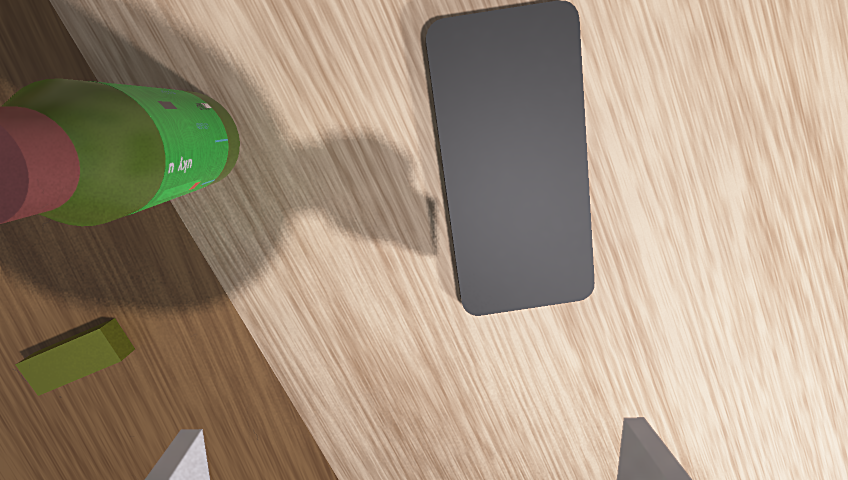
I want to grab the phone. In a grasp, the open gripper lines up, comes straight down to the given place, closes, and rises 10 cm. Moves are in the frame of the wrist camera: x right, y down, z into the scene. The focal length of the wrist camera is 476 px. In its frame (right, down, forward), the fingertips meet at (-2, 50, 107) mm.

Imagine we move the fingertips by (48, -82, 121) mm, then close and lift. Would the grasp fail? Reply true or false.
false
